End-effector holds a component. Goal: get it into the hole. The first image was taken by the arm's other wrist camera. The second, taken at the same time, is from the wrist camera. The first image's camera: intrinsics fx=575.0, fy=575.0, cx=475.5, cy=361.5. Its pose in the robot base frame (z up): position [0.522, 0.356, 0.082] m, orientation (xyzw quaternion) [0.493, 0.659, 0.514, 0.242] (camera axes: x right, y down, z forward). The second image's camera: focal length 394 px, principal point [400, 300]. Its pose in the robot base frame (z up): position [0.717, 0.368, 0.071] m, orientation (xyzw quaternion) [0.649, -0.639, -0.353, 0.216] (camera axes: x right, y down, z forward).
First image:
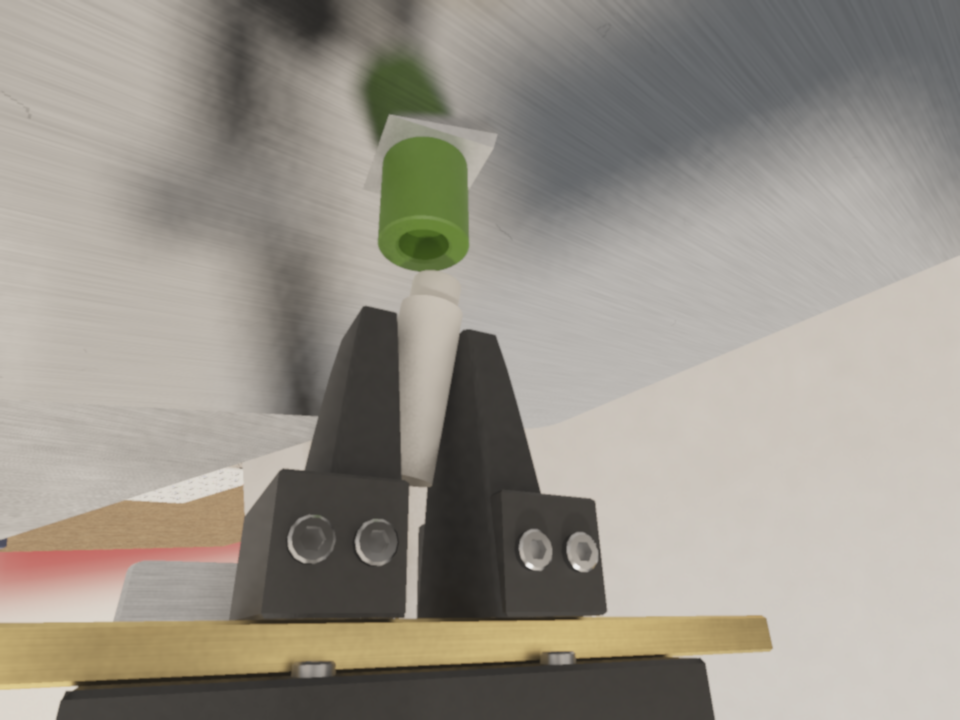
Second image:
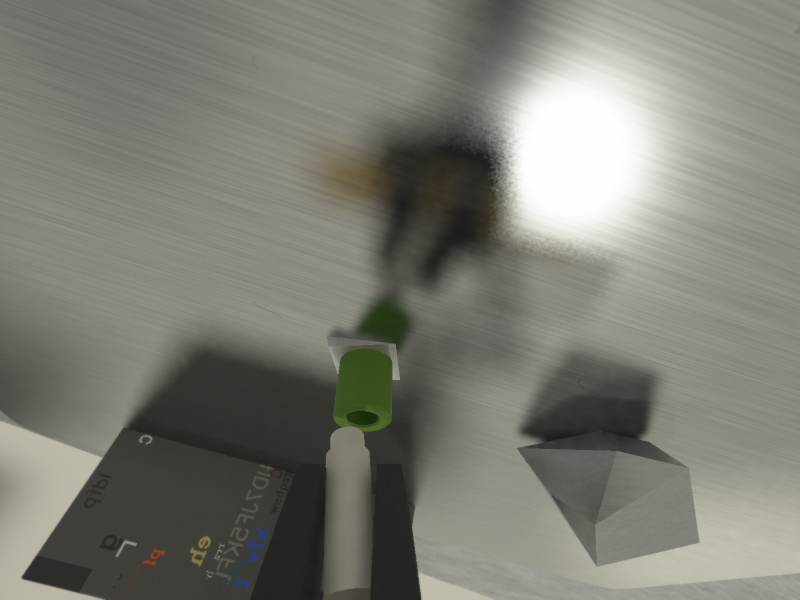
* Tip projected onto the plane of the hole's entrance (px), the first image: [437, 257]
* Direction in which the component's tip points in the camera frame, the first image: [0.15, -0.92, 0.36]

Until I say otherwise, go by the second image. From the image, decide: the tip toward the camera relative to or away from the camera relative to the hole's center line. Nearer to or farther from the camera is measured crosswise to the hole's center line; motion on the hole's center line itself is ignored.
Toward

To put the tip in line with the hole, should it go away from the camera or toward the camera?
Away
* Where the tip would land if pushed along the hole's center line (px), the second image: [349, 416]
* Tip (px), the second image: [347, 435]
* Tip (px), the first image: [437, 282]
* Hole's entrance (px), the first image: [423, 247]
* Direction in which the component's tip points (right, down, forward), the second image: [-0.13, -0.63, 0.77]
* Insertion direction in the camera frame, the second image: [0.00, -0.73, 0.68]
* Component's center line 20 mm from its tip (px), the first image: [417, 379]
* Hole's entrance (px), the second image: [362, 419]

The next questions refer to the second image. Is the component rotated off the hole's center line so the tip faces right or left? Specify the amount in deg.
6.2° left

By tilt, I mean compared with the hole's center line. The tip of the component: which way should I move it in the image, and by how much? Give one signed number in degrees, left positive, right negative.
-6.2°
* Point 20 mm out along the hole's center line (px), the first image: [421, 339]

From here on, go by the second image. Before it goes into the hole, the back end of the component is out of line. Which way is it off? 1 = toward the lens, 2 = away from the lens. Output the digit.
1

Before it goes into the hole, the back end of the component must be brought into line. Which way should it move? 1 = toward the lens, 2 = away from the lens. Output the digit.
2
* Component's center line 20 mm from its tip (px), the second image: [349, 508]

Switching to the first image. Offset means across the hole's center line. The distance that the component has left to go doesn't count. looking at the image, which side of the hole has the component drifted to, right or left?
right

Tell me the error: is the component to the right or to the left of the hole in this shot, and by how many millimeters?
To the right, 3 millimeters
